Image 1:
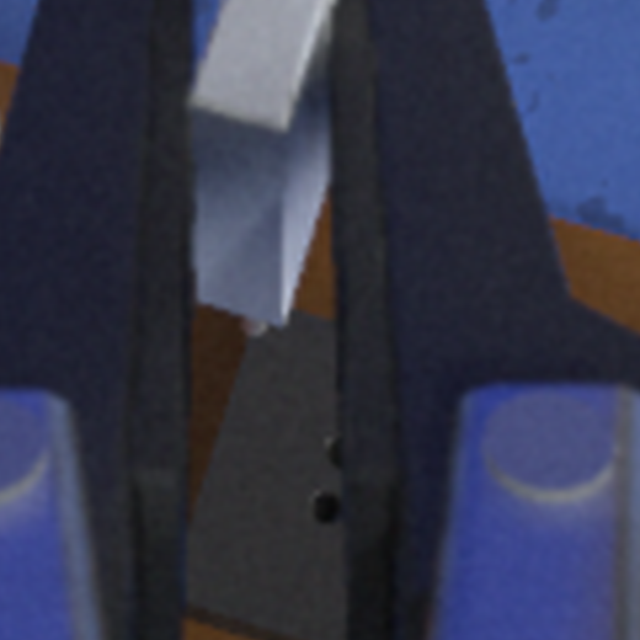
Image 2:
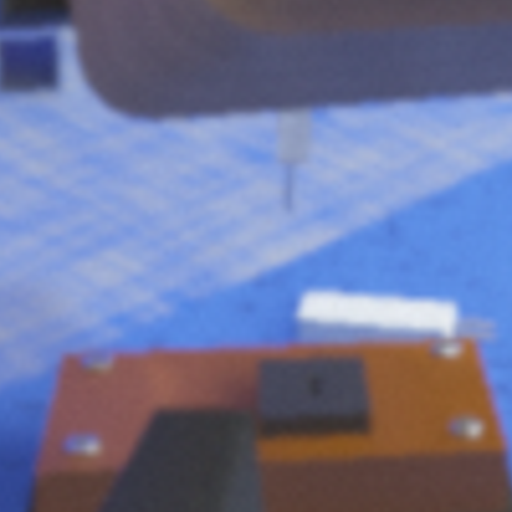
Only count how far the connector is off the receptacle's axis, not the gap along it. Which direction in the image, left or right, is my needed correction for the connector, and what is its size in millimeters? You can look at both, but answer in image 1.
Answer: Right, 3 mm
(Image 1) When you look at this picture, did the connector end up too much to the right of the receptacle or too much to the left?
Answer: left
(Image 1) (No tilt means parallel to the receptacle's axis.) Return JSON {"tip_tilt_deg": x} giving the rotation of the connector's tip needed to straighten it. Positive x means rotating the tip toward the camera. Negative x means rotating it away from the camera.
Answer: {"tip_tilt_deg": 2.9}
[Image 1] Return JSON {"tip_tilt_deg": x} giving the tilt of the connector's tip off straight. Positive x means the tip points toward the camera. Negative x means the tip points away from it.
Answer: {"tip_tilt_deg": -2.9}
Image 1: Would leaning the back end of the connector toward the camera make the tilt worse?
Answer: Yes
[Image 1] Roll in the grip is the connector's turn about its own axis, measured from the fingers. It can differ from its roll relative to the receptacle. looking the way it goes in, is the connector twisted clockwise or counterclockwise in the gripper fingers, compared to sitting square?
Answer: clockwise
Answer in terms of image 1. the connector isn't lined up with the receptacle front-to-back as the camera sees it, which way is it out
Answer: back, away from the camera
